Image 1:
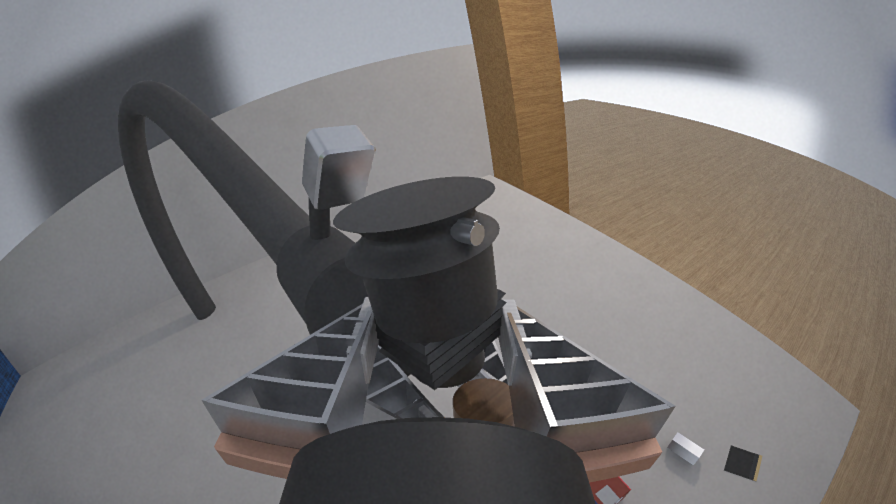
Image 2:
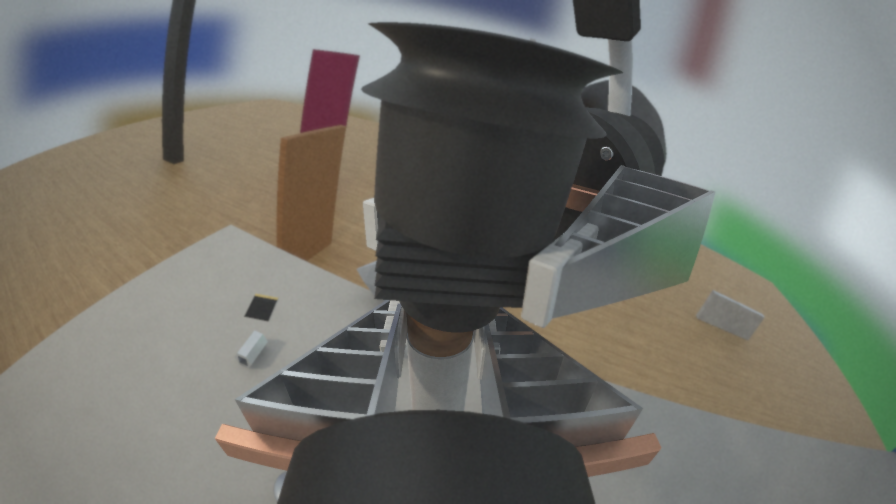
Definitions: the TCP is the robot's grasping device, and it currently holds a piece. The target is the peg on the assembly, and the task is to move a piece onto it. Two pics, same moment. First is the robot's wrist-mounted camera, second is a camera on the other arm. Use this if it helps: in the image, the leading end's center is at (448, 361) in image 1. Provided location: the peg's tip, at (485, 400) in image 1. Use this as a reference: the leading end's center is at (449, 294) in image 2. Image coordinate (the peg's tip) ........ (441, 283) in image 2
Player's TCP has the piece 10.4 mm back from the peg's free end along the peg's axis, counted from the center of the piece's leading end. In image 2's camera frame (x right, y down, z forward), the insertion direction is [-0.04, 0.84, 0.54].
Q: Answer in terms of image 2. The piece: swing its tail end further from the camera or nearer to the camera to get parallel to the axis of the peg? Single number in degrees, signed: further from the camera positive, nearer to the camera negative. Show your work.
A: If it were straight, the piece would be seen about 50° from end-on
It's seen about 49° from end-on
Its tail end leans 50 - 49 = 1° nearer to the camera, so its leading end points further from the camera
=> 1
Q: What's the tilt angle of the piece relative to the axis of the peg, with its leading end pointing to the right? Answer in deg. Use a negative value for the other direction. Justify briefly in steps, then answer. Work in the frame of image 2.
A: Leading end at (449, 294)
50 mm back along its center line: (484, 114)
If it were straight, that would be at (458, 110)
The difference has a component of 26.3 px to the right
At about 4.71 px/mm, that's 26.3 / 4.71 = 5.6 mm
Its tail end leans asin(5.6 / 50) = 6° that way, so its leading end points to the left
=> -6
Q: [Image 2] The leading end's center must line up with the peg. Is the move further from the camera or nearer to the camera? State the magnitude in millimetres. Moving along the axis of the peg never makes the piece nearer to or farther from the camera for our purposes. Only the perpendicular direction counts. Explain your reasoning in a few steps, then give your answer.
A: Image 2: leading end at (449, 294), peg at (441, 283)
Image 1: leading end at (448, 361), peg at (485, 400)
Let g be the gap along the axis, d the offset away from image 2's camera, and s the offset to the right in image 2
s ≈ 2.5 mm
In image 2 it looks -3.2 mm out along the axis: 0.79 g + 0.61 d - 0.01 s = -3.2
In image 1 it looks 15.3 mm out along the axis: 0.68 g - 0.51 d - 0.52 s = 15.3
Solving: g = 10.4 mm, d = -18.7 mm
=> further, 18.7 mm
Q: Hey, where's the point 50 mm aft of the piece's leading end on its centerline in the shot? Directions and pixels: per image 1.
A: (424, 247)
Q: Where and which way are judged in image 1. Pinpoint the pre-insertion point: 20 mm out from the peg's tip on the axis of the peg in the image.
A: (485, 361)
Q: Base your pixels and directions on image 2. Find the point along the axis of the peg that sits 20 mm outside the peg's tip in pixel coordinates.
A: (443, 231)
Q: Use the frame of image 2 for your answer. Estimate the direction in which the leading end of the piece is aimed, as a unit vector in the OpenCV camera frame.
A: [-0.15, 0.82, 0.56]
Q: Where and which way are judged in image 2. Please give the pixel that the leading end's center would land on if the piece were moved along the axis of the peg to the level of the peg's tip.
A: (448, 320)
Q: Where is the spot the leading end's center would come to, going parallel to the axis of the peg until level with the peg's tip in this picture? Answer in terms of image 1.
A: (449, 379)
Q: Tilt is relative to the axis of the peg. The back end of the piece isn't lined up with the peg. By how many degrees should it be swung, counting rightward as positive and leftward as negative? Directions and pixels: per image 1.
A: +6°
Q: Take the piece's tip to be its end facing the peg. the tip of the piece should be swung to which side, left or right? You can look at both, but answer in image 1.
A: left
